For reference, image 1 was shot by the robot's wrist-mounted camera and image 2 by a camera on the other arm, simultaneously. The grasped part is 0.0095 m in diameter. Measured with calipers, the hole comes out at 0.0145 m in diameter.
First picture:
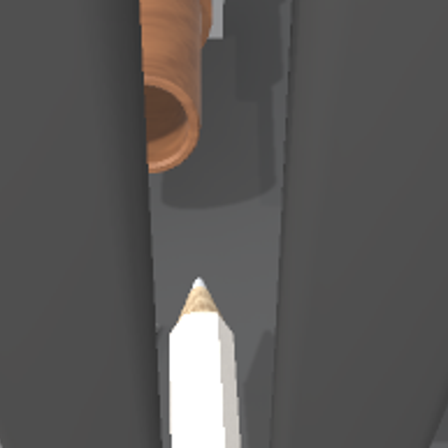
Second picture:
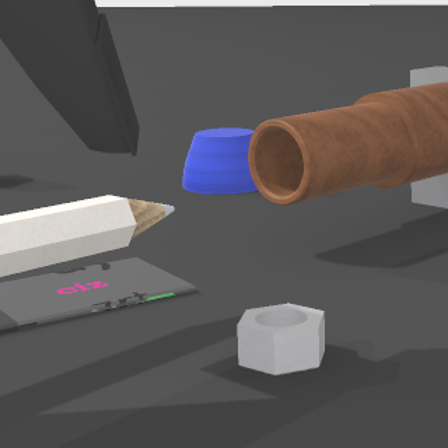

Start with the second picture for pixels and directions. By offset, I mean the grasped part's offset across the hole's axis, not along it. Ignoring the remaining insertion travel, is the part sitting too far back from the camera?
No.
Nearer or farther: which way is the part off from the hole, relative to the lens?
Nearer
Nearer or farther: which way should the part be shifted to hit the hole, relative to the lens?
Farther
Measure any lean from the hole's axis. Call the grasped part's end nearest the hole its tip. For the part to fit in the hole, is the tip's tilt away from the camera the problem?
Yes
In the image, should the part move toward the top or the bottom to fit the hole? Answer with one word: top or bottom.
top
